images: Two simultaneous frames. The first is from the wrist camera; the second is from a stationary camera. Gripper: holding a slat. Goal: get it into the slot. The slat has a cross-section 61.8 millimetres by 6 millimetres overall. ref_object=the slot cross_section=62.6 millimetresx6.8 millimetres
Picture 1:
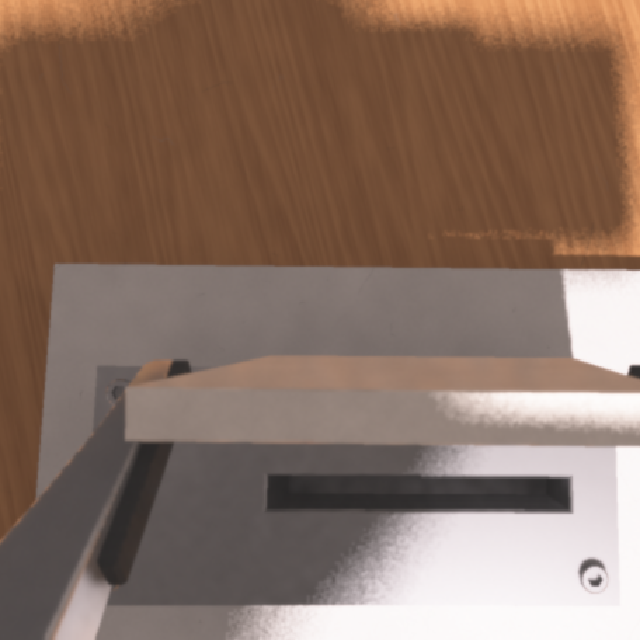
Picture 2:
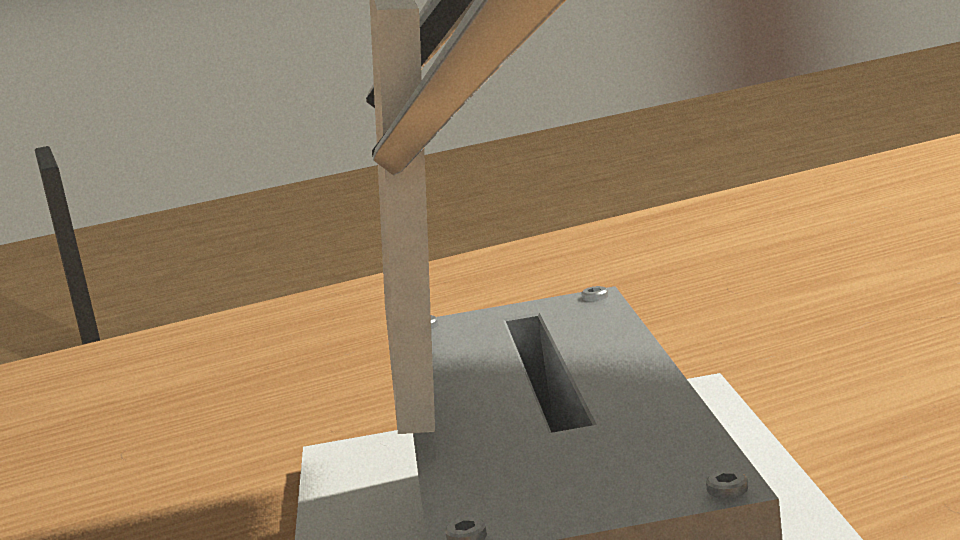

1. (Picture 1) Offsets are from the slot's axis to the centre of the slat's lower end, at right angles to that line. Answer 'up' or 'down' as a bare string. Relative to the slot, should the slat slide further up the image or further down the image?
down

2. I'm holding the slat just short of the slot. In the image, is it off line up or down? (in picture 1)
up

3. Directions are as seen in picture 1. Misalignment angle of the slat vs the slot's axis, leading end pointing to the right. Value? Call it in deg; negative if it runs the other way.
+3

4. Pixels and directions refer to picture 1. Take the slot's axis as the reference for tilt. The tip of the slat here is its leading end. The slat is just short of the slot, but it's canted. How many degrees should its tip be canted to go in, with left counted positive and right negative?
+3°

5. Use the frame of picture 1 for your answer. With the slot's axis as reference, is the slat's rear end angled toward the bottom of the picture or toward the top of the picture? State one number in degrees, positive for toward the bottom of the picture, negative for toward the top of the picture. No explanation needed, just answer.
+7

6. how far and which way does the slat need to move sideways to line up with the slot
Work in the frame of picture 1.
0.6 mm left

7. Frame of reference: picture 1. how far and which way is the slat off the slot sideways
0.6 mm right
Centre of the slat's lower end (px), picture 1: (422, 371)
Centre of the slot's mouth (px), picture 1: (419, 493)
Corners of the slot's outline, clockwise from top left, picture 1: (267, 475), (570, 477), (570, 511), (265, 509)
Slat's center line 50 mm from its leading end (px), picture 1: (409, 399)
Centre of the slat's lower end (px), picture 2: (406, 361)
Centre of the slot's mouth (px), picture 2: (543, 364)
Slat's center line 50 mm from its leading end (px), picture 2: (394, 89)
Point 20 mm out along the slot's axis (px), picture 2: (529, 261)
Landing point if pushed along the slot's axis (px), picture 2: (411, 387)
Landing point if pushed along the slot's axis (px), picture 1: (422, 372)

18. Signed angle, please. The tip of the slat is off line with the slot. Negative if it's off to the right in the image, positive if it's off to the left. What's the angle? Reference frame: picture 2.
7°
